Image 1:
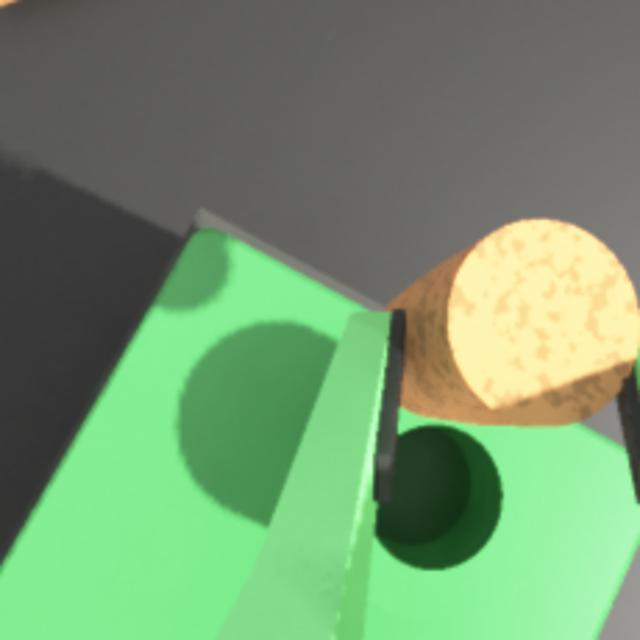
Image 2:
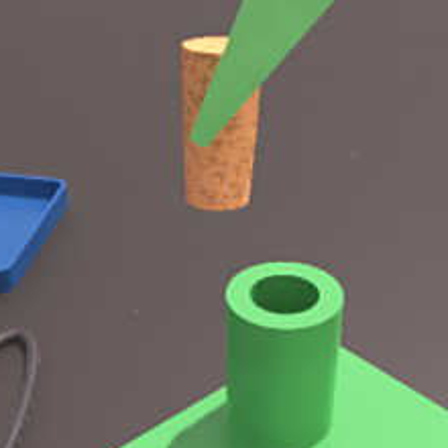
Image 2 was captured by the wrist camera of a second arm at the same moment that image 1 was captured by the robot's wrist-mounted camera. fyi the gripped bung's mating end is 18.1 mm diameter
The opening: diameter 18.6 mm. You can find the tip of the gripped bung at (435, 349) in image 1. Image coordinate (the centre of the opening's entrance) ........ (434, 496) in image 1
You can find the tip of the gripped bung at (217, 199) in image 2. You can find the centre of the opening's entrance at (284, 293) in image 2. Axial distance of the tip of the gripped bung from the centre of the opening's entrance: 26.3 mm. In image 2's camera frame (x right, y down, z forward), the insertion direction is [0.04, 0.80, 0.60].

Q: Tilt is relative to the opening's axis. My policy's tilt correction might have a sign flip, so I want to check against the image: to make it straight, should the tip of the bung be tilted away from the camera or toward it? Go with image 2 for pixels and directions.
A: The tip should be tilted away from the camera.
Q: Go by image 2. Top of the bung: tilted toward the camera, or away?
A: Away
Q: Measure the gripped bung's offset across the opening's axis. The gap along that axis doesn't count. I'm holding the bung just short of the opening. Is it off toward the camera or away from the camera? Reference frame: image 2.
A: It's off away from the camera.
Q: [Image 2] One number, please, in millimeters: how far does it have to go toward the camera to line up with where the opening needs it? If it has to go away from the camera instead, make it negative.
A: +4 mm
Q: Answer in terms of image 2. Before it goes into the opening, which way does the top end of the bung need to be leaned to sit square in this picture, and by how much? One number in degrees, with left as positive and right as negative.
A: 1.9°
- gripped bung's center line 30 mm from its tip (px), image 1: (516, 328)
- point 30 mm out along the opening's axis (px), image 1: (457, 511)
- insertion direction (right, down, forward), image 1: [-0.11, 0.27, 0.96]
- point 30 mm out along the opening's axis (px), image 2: (288, 194)
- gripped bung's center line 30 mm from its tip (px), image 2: (221, 81)
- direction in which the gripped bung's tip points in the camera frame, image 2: [-0.01, 0.89, 0.45]
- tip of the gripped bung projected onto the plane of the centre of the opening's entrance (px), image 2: (217, 285)
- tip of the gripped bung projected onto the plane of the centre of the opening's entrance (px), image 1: (418, 358)
